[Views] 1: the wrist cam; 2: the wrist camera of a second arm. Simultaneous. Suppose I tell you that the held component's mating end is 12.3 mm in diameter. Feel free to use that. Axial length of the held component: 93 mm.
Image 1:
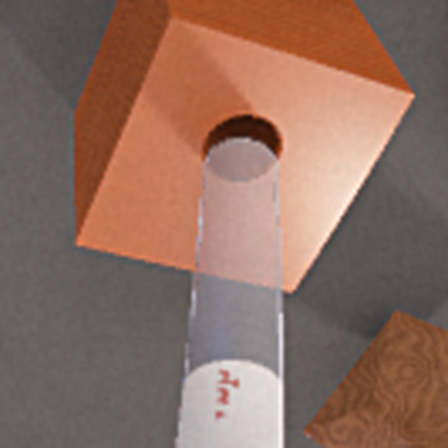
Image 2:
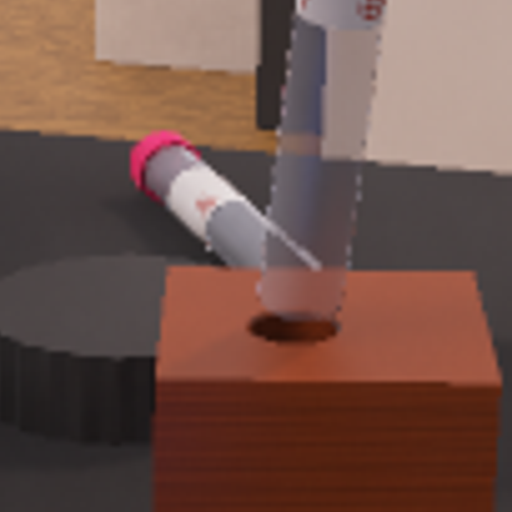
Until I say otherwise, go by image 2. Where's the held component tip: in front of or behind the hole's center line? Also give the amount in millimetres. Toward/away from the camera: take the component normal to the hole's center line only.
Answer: In front, 1 mm
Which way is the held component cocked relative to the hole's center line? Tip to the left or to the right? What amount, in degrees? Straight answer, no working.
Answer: Left, 5°
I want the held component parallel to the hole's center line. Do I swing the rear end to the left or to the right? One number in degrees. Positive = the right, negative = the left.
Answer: -5
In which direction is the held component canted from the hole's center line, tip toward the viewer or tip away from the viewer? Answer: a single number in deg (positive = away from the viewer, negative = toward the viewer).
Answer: 9
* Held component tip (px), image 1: [241, 165]
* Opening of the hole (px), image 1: [242, 148]
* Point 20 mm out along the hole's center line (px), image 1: [264, 226]
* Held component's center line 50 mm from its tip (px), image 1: [231, 416]
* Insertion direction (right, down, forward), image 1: [-0.05, -0.55, 0.83]
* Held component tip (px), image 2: [300, 302]
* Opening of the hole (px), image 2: [293, 326]
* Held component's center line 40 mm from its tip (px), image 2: [334, 52]
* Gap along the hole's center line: 4 mm
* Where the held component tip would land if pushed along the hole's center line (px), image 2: [299, 327]
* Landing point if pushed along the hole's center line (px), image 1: [237, 151]
